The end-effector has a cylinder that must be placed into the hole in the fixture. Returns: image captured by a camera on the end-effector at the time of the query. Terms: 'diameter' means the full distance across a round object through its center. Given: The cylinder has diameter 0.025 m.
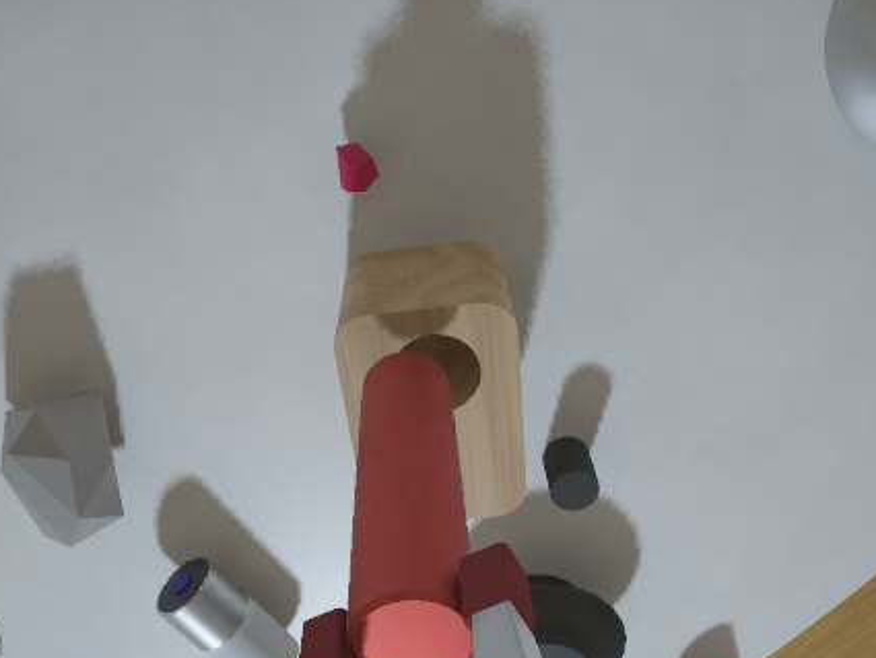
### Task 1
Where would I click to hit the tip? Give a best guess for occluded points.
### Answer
[406, 389]
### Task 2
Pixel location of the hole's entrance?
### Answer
[436, 374]
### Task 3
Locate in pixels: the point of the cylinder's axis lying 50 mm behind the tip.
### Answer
[408, 492]
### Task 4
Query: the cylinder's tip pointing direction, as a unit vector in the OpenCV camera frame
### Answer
[-0.04, -0.56, 0.83]
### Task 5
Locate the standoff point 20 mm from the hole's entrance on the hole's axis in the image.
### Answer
[438, 410]
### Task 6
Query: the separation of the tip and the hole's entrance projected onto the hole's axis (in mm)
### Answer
13 mm
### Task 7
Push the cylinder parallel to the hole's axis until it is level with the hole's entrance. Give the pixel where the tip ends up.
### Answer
[406, 367]
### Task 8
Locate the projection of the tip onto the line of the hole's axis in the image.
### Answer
[437, 396]
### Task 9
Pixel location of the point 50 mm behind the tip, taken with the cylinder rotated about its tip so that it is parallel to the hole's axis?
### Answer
[406, 499]
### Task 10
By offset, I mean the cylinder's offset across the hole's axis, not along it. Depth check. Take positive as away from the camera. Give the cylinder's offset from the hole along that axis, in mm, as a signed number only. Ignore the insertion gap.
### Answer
-3
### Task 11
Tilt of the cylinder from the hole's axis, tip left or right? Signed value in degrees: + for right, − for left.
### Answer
-1
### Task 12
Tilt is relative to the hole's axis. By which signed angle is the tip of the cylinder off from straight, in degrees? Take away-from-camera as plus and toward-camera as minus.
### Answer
+2°
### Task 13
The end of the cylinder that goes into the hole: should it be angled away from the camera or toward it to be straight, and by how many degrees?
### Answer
Toward the camera, 2°
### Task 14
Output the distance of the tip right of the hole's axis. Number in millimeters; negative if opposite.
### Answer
-9
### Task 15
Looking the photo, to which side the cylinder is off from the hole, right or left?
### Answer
Left
